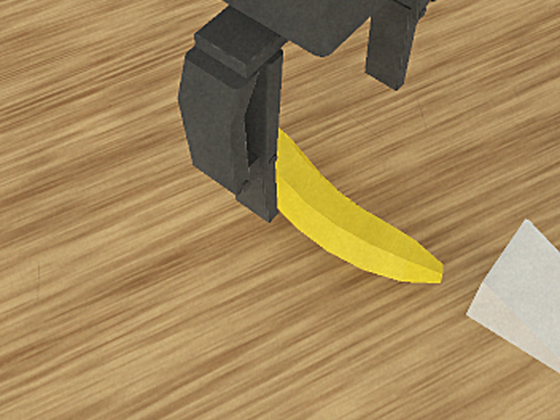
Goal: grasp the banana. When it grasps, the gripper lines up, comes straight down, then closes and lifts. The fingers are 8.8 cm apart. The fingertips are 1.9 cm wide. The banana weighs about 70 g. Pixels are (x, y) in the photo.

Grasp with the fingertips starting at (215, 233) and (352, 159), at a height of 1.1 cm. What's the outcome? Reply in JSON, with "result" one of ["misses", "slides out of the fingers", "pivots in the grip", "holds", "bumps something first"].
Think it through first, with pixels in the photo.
Way in: clear.
The fingers overlap it by 1.7 cm from their tips.
Width at the pads: 3.3 cm
Once gripped, the pads press on it about 5° from head-on.
Weight: about 70 g
Center of mass: (325, 205), 1.9 cm horizontally from the middle of where it's gripped
The pads can hold that.
Answer: {"result": "holds"}
